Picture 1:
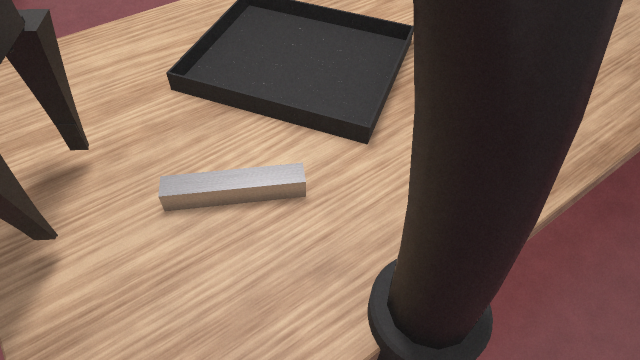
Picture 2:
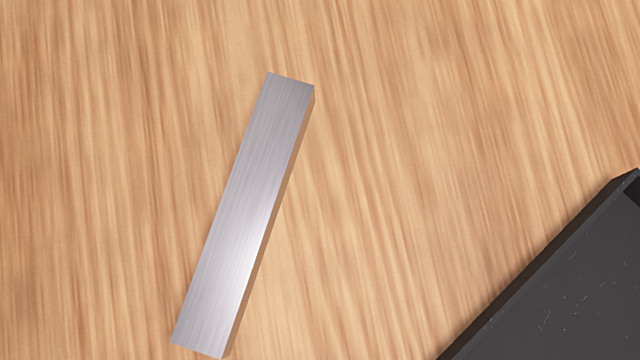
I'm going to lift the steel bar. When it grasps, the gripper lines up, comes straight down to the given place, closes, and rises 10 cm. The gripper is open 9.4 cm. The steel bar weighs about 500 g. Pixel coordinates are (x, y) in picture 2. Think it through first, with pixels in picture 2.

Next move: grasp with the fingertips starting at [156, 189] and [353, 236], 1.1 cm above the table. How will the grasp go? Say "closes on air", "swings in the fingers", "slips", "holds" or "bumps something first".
Way in: clear.
The fingers overlap it by 1.0 cm from their tips.
Width at the pads: 2.3 cm
Once gripped, the pads press on it head-on.
Weight: about 500 g
Center of mass: [248, 211], 0.0 cm horizontally from the middle of where it's gripped
The pads can hold that.
Answer: holds
